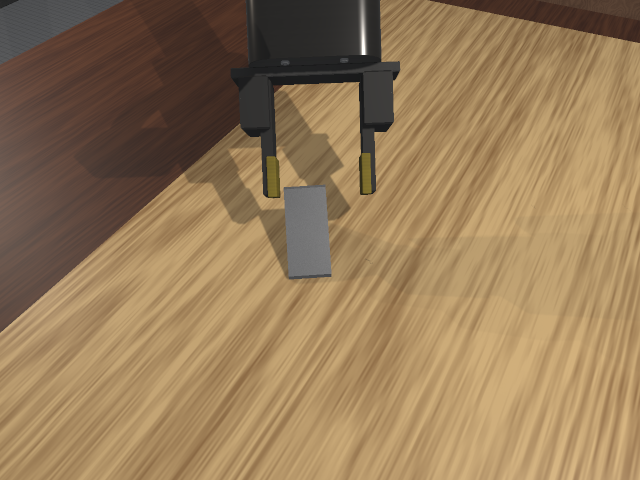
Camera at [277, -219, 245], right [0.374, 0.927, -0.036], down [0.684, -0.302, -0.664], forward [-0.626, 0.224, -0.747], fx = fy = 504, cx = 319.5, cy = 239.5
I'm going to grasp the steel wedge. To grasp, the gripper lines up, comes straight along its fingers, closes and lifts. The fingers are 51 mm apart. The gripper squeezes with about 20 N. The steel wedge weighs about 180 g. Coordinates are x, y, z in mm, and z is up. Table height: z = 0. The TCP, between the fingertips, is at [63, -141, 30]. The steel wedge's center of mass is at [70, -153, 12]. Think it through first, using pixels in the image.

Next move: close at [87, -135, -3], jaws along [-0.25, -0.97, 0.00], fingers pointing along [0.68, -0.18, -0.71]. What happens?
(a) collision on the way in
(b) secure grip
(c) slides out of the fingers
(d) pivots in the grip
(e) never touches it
Open fingertips: [306, 259] and [384, 249]
Their height above the table: -3 mm
Way in: a finger hits the steel wedge at [287, 187].
Answer: a
